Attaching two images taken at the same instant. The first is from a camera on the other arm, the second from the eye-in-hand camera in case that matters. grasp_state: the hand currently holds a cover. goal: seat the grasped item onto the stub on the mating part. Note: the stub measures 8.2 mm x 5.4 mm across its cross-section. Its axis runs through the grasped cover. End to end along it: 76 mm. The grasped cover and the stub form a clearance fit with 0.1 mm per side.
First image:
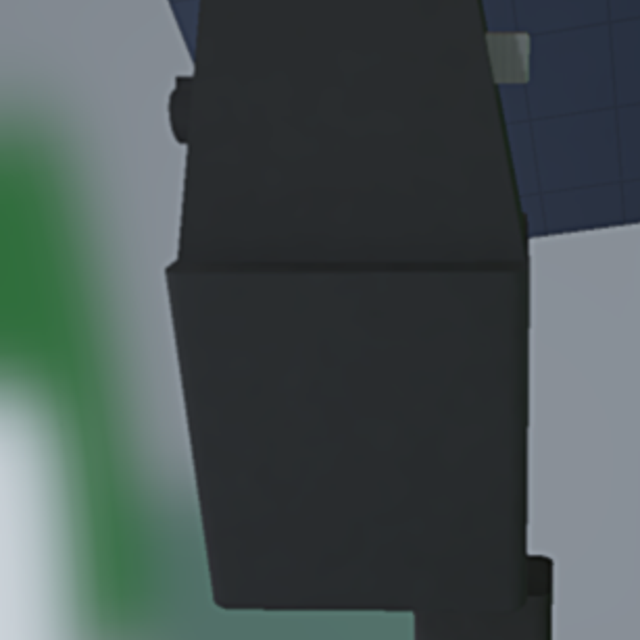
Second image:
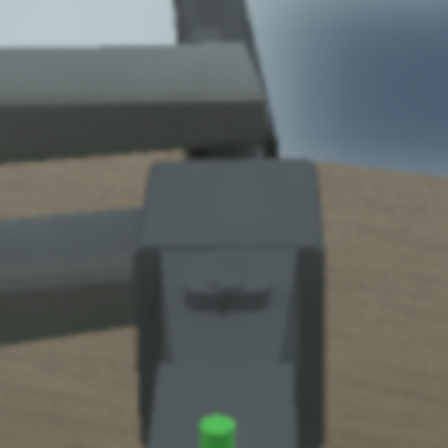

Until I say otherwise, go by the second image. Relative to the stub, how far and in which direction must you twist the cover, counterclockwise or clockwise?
Twist it 3° clockwise.
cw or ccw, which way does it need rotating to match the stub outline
cw
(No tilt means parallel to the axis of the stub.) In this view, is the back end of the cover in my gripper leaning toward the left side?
Yes
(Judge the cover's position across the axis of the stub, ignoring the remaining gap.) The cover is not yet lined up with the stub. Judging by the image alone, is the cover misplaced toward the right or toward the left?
Toward the left
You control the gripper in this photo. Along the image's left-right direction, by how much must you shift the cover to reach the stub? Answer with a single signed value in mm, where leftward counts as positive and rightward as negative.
-0.8 mm
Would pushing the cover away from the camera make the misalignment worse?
No
